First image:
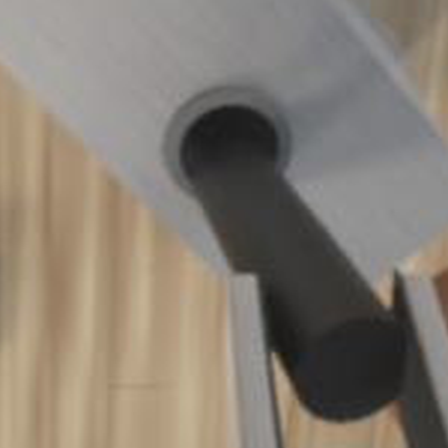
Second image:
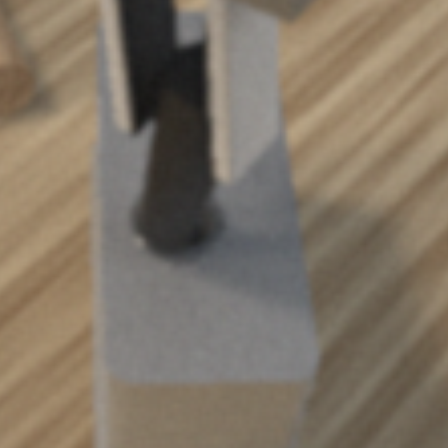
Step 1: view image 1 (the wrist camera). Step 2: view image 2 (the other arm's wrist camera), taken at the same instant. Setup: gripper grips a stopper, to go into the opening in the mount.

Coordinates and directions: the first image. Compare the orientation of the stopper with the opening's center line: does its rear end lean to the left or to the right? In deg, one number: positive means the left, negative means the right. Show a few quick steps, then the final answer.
Leading end at [231, 177]
30 mm back along its center line: [305, 293]
If it were straight, that would be at [274, 298]
The difference has a component of 31.2 px to the right
At about 8.57 px/mm, that's 31.2 / 8.57 = 3.6 mm
Its rear end leans asin(3.6 / 30) = 7° that way, so its leading end points to the left
So: -7
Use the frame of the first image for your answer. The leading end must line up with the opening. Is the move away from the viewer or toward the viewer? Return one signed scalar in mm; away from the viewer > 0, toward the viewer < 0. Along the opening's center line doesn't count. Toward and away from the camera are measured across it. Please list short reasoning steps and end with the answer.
The first image: leading end at [231, 177], opening at [229, 150]
The second image: leading end at [166, 227], opening at [177, 218]
Let g be the gap along the axis, d the offset away from the first image's camera, and s the offset to the right in the first image
s ≈ -0.9 mm
In the first image it looks 3.6 mm out along the axis: 0.48 g + 0.88 d = 3.6
In the second image it looks -1.8 mm out along the axis: 0.58 g - 0.79 d - 0.2 s = -1.8
Solving: g = 1.2 mm, d = 3.4 mm
So: -3.4
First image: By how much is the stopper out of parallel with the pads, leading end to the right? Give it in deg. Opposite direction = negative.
-14
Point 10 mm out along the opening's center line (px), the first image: [242, 185]
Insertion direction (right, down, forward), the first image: [-0.13, -0.49, 0.86]
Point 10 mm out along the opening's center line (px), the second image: [179, 186]
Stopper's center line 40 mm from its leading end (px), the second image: [202, 98]
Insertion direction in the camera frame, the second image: [0.03, 0.65, 0.76]
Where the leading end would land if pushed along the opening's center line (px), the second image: [166, 231]
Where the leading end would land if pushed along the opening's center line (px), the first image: [230, 173]
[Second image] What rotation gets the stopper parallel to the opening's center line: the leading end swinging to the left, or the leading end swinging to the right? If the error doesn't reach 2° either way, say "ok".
Right
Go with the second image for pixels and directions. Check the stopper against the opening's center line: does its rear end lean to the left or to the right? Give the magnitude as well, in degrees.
Right, 6°
